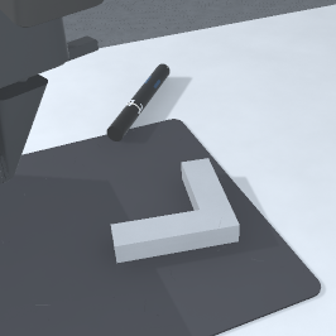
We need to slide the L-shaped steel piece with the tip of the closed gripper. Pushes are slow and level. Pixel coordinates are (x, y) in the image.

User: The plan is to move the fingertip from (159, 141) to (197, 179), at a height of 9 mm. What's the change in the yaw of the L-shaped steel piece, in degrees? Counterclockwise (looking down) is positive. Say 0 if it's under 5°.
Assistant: -14
